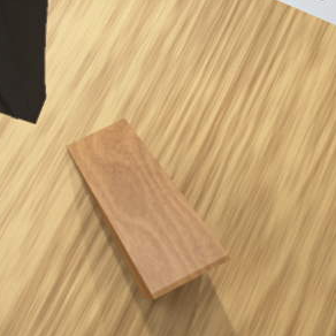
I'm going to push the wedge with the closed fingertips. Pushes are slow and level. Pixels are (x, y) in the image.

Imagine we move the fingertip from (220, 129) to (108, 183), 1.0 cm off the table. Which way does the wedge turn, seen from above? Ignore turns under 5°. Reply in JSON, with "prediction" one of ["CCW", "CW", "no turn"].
{"prediction": "CCW"}
